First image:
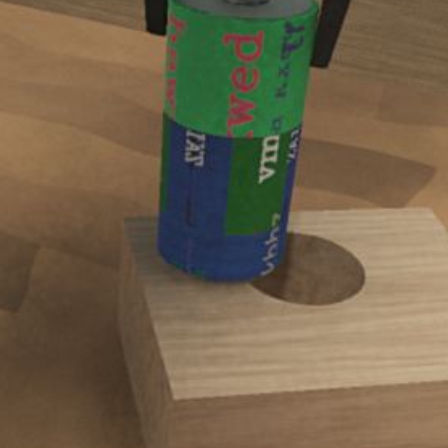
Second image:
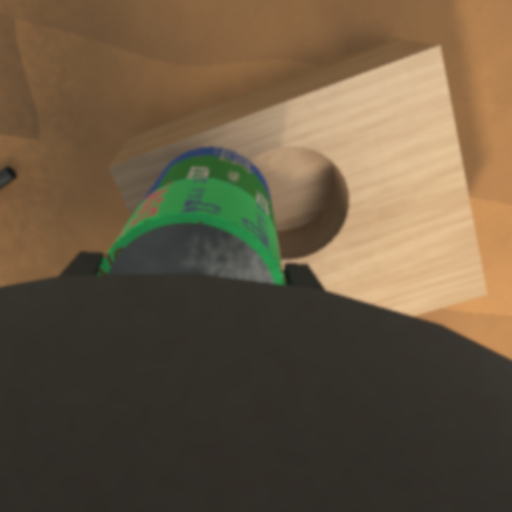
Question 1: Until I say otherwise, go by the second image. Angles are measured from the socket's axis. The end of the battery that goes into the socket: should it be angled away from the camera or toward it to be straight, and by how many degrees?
Toward the camera, 4°
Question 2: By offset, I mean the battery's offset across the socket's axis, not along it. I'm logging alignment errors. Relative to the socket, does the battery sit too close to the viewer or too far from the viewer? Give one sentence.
It sits too close to the viewer.
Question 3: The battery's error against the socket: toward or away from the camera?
Toward
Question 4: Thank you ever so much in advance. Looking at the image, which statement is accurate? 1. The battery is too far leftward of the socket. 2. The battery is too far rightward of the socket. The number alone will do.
1
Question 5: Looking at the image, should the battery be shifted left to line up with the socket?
No
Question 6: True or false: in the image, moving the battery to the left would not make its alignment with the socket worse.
False
